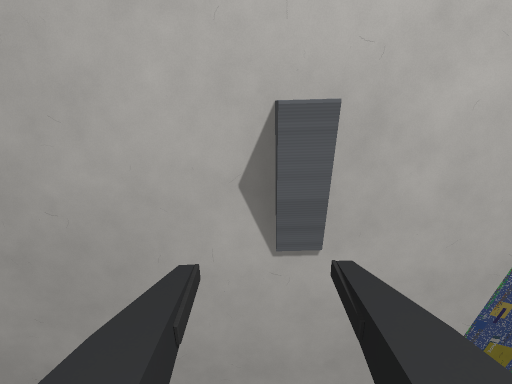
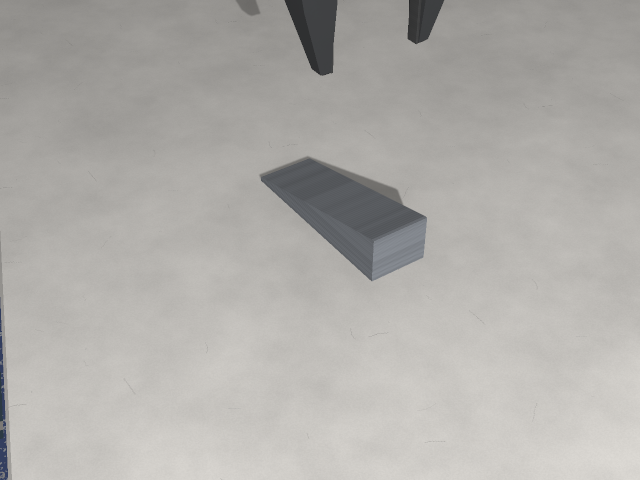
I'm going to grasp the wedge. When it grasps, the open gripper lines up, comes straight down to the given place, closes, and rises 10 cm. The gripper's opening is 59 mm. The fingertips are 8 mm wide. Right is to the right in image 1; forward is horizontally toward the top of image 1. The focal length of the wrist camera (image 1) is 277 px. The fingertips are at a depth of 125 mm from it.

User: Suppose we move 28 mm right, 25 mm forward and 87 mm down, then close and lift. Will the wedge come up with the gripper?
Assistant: Yes.

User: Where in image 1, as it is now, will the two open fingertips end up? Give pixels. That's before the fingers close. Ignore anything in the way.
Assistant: (259, 169) and (341, 167)

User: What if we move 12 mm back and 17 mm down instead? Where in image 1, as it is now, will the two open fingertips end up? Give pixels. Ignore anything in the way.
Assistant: (207, 272) and (320, 269)

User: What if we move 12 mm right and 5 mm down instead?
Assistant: (227, 264) and (353, 261)

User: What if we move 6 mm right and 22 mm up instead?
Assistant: (206, 305) and (362, 301)

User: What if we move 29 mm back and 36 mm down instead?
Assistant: (214, 277) and (311, 274)

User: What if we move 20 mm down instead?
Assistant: (207, 248) and (321, 245)

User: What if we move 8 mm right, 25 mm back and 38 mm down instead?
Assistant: (228, 269) and (325, 267)

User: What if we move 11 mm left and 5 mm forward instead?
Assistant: (173, 260) and (306, 257)

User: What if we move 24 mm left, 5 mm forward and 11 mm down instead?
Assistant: (154, 249) and (276, 245)
